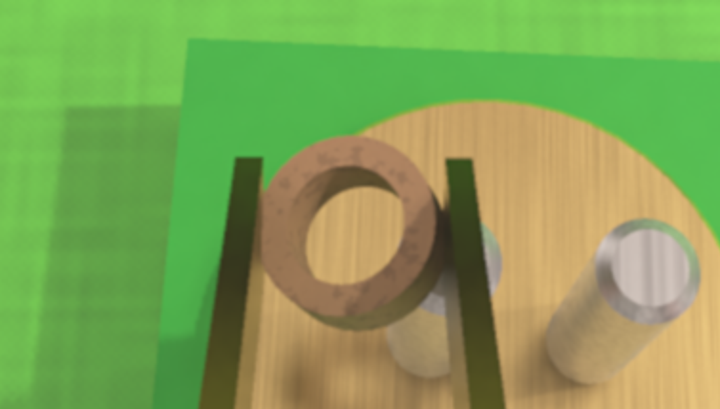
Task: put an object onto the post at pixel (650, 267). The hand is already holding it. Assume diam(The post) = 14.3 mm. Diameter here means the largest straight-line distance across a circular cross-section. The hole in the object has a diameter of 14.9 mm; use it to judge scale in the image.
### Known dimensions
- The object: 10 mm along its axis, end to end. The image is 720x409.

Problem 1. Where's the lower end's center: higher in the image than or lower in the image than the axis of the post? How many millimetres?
2.0 mm higher
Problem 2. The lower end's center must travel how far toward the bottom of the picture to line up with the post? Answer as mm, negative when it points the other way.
2.0
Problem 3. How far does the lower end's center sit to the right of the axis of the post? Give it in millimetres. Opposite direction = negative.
-38.1
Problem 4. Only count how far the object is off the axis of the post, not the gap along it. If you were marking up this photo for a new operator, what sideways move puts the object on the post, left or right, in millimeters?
Right, 38.1 mm
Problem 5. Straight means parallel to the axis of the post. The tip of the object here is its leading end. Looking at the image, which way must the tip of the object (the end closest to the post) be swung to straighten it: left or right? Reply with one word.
left
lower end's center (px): (362, 243)
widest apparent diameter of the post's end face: 79 px
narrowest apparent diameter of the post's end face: 74 px
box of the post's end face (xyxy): [612, 229, 688, 306]
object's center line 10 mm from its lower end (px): (345, 224)
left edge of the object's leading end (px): (277, 247)
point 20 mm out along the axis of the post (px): (680, 232)
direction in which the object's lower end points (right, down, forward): [0.18, 0.39, 0.90]
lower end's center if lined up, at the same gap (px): (656, 260)
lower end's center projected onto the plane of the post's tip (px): (362, 250)
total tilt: 12.7°
